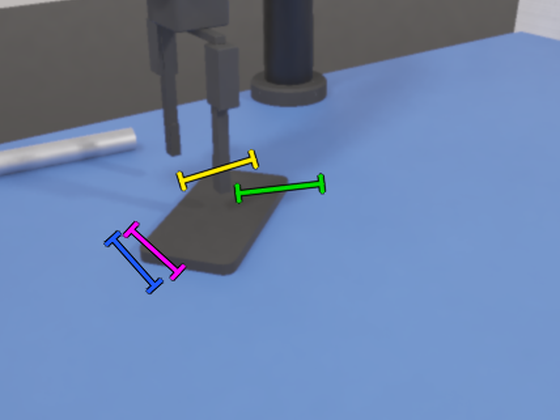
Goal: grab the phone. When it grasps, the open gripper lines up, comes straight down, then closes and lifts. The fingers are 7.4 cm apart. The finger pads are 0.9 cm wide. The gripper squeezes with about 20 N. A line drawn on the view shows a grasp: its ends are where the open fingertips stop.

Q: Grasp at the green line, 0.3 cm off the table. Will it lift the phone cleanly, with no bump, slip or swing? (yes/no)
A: no
